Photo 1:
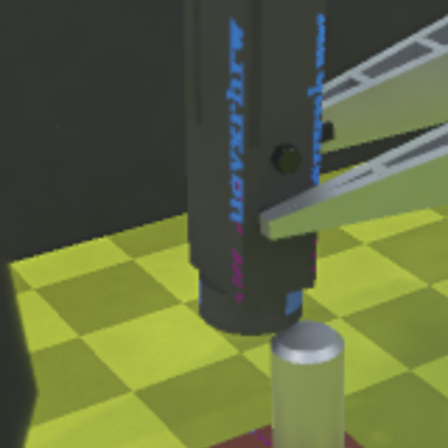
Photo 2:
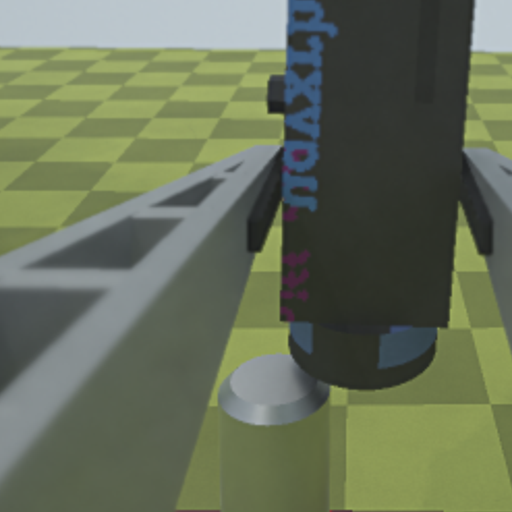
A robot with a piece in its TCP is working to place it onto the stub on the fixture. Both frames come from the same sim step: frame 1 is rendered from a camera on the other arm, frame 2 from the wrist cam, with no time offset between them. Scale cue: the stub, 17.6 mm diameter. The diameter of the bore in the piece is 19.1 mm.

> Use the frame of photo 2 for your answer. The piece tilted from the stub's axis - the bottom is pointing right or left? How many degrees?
2 degrees left
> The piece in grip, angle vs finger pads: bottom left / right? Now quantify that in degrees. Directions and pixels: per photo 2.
2 degrees left
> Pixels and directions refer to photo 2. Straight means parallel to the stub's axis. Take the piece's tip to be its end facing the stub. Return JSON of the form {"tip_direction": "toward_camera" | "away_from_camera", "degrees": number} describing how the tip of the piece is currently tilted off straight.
{"tip_direction": "away_from_camera", "degrees": 4}
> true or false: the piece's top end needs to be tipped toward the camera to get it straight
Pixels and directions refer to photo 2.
false
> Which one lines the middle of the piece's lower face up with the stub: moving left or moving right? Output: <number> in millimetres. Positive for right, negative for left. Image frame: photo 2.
-14.1
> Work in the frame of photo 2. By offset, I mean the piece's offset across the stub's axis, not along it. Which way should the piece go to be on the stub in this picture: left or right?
left
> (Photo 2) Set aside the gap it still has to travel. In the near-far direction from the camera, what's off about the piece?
It's too far from the camera.
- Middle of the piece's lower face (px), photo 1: (250, 312)
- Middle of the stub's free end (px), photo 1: (307, 336)
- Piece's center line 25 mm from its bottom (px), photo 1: (251, 214)
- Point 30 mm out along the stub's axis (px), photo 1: (305, 219)
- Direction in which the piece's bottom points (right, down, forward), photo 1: [-0.03, 0.87, 0.49]
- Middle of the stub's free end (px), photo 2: (274, 378)
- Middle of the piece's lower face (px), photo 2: (362, 342)
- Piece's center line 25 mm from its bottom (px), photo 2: (369, 204)
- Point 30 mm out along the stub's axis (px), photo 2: (273, 198)
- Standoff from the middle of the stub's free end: 2.0 mm
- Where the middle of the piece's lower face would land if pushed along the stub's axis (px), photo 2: (362, 353)
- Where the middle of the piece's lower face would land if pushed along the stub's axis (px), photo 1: (251, 319)
